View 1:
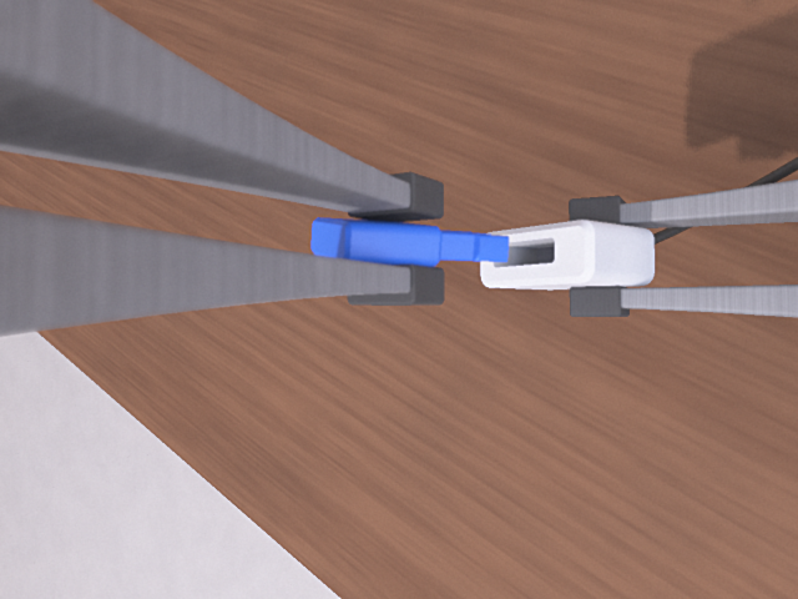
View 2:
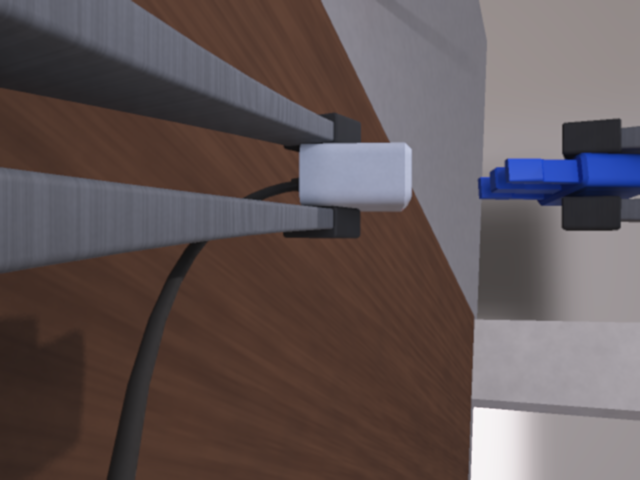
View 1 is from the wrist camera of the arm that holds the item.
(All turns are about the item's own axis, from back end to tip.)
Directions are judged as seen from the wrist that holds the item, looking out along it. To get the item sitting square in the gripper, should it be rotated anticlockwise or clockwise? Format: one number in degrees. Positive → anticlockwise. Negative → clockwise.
10

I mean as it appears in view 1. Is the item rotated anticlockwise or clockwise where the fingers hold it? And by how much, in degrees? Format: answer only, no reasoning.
Clockwise, 10 degrees

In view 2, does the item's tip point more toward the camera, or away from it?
Toward

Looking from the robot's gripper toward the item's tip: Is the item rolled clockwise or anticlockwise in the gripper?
Clockwise

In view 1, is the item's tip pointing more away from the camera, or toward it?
Away
